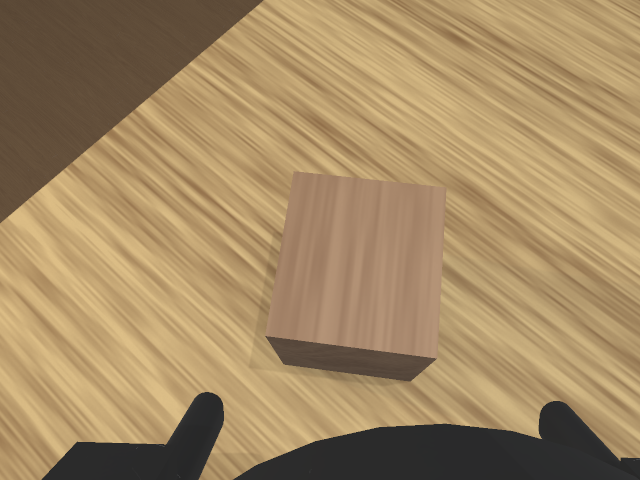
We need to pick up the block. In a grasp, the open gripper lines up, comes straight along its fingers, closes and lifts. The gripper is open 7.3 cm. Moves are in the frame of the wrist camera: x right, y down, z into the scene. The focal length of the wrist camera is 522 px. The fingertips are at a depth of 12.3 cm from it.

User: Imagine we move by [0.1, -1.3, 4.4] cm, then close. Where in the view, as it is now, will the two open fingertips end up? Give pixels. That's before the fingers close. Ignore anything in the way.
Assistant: [254, 324] and [483, 329]

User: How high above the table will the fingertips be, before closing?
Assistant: 7.3 cm

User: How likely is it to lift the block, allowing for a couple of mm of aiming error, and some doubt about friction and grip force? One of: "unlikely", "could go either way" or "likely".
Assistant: unlikely

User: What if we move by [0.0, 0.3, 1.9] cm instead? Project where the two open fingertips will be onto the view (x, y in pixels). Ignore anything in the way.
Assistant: [237, 399] and [507, 406]

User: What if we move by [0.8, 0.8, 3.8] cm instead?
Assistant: [273, 396] and [511, 402]

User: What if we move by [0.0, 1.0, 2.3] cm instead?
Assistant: [240, 418] and [502, 425]

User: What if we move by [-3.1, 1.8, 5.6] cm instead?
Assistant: [165, 410] and [377, 416]

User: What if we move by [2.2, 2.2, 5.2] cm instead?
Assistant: [318, 426] and [538, 432]

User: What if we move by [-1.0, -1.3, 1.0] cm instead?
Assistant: [193, 346] and [480, 352]

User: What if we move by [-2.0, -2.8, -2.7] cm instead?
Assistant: [93, 305] and [487, 313]

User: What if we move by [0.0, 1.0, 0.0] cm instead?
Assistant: [225, 451] and [536, 460]
